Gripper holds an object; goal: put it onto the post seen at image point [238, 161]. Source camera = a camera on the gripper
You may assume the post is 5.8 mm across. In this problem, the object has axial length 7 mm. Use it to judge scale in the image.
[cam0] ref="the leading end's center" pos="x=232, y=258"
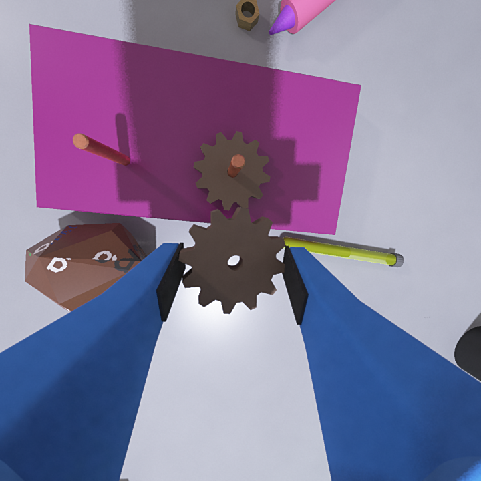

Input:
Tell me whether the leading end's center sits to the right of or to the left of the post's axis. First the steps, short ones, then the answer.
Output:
Leading end at x=232, y=258, post at x=238, y=161
Gap along the axis ≈ 2.3 mm
Pushed straight on, it lands at x=232, y=256
Its miss has a component of 6.7 px to the left
Scale that way ≈ 2.28 px/mm
Offset = 6.7 / 2.28 = 2.9 mm
Answer: left
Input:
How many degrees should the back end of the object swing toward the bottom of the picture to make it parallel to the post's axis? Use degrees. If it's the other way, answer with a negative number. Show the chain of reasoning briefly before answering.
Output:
Leading end at x=232, y=258
10 mm back along its center line: x=236, y=264
If it were straight, that would be at x=234, y=264
The difference has a component of 0.1 px toward the bottom of the picture
At about 2.42 px/mm, that's 0.1 / 2.42 = 0.0 mm
Its back end leans asin(0.0 / 10) = 0° that way
Answer: 0
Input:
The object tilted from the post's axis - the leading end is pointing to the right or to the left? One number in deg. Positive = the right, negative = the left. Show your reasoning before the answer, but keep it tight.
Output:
Leading end at x=232, y=258
10 mm back along its center line: x=236, y=264
If it were straight, that would be at x=234, y=264
The difference has a component of 2.4 px to the right
At about 2.51 px/mm, that's 2.4 / 2.51 = 1.0 mm
Its back end leans asin(1.0 / 10) = 6° that way, so its leading end points to the left
Answer: -6
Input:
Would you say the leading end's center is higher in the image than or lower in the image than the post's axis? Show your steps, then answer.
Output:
Leading end at x=232, y=258, post at x=238, y=161
Gap along the axis ≈ 2.3 mm
Pushed straight on, it lands at x=232, y=256
Its miss has a component of 95.5 px toward the bottom of the picture
Scale that way ≈ 2.3 px/mm
Offset = 95.5 / 2.3 = 41.5 mm
Answer: lower
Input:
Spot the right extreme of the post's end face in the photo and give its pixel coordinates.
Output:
x=244, y=161
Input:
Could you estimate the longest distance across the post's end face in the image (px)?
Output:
12
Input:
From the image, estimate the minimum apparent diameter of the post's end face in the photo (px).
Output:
11
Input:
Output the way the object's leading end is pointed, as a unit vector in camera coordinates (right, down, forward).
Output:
[-0.20, -0.17, 0.97]
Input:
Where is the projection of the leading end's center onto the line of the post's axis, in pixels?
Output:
x=239, y=160
